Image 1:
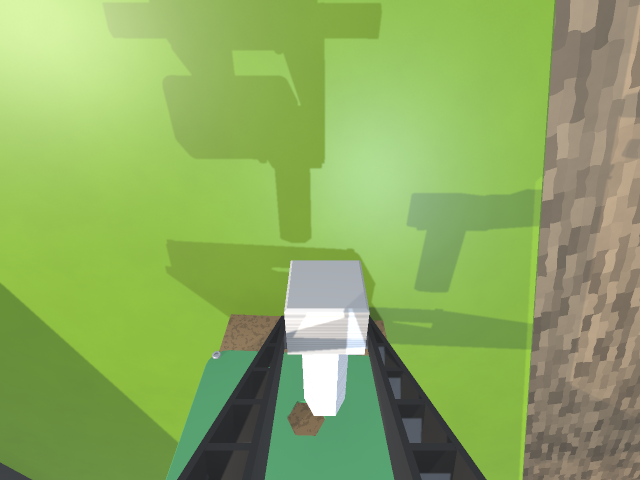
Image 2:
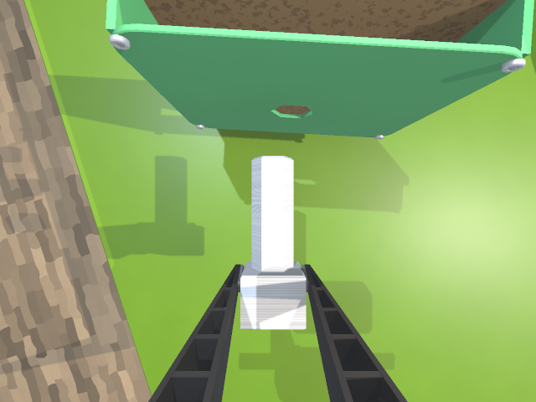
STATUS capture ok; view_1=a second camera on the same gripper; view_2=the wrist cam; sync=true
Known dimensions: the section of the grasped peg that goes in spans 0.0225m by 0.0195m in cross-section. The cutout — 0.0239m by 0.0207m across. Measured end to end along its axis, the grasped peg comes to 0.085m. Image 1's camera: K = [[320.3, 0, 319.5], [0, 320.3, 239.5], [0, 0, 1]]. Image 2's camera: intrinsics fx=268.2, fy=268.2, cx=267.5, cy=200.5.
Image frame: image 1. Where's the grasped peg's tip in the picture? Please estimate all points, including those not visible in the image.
(324, 399)

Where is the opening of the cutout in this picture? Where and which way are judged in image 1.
(306, 417)

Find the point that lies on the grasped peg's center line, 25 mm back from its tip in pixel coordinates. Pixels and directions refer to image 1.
(324, 371)

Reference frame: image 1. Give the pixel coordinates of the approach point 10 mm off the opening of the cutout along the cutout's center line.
(306, 408)

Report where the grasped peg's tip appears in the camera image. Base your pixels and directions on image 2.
(272, 158)

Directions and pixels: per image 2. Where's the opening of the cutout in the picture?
(292, 112)

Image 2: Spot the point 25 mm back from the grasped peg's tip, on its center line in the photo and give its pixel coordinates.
(272, 204)

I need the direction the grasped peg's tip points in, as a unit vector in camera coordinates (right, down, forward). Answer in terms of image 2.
[0.00, -1.00, -0.01]

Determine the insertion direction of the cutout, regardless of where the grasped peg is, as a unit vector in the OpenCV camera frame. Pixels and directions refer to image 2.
[0.06, -1.00, -0.01]

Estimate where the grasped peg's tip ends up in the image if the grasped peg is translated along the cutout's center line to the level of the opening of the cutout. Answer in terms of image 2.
(275, 108)

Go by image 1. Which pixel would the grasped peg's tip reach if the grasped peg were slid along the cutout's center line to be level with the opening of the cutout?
(321, 424)

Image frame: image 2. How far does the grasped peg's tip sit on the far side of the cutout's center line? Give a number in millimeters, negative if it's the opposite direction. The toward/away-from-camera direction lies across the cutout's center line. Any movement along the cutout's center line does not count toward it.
-4.1

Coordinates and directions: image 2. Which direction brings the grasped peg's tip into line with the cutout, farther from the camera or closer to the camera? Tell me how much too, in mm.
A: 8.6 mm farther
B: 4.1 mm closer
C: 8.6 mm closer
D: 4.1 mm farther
D

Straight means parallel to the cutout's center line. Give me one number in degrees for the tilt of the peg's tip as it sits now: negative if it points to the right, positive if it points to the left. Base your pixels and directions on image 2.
+3°

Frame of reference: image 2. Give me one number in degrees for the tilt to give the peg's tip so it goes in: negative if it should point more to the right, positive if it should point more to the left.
-3°
